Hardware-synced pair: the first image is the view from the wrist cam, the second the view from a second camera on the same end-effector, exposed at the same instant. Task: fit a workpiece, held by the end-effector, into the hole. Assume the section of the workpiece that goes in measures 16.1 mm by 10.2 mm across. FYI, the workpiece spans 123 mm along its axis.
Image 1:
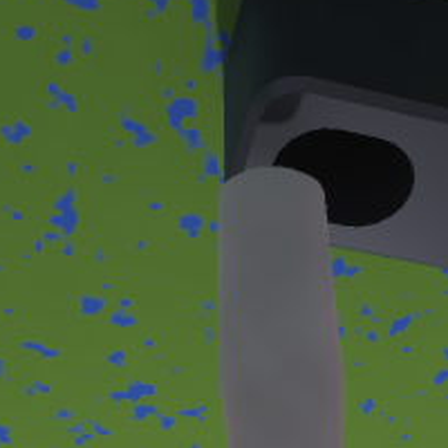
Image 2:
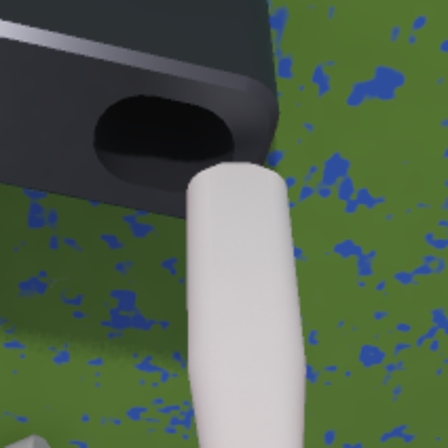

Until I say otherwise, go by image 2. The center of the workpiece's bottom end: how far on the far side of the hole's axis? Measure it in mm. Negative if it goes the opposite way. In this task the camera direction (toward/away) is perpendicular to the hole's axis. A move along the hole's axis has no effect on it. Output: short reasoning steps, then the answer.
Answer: Image 2: leading end at (236, 178), hole at (164, 146)
Image 1: leading end at (270, 184), hole at (342, 179)
Let g be the gap along the axis, d the offset away from image 2's camera, and s the offset to the right in image 2
s ≈ 11.6 mm
In image 2 it looks 4.8 mm out along the axis: 0.57 g + 0.82 d - 0.05 s = 4.8
In image 1 it looks -1.0 mm out along the axis: 0.59 g - 0.79 d - 0.13 s = -1.0
Solving: g = 5.0 mm, d = 3.1 mm
Answer: 3.1

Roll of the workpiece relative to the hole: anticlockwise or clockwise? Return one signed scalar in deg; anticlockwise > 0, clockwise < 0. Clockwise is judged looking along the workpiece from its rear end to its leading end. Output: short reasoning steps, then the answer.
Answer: Across its leading end, its midline runs from (206, 178) to (265, 179)
Matched to the hole, that would run from (207, 173) to (264, 184)
So it's rolled about 13° anticlockwise
Answer: 13

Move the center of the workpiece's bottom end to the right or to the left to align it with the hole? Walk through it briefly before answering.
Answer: Leading end at (236, 178), hole at (164, 146)
Gap along the axis ≈ 5.0 mm
Pushed straight in, it lands at (235, 160)
Its miss has a component of 70.6 px to the right
Scale that way ≈ 6.11 px/mm
Offset = 70.6 / 6.11 = 11.6 mm
Answer: Left

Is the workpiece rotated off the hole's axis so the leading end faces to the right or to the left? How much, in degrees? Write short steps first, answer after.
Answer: Leading end at (236, 178)
50 mm back along its center line: (249, 410)
If it were straight, that would be at (249, 410)
The difference has a component of 0.0 px to the right
At about 7.61 px/mm, that's 0.0 / 7.61 = 0.0 mm
Its rear end leans asin(0.0 / 50) = 0° that way
Answer: 0°
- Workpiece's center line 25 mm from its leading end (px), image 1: (276, 294)
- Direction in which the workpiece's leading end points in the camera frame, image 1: [-0.02, -0.78, 0.63]
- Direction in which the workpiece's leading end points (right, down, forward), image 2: [-0.02, -0.78, 0.63]
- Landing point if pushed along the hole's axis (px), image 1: (269, 164)

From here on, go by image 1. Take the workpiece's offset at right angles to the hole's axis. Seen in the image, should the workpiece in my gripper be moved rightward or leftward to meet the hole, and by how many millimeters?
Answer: Rightward, 11.1 mm
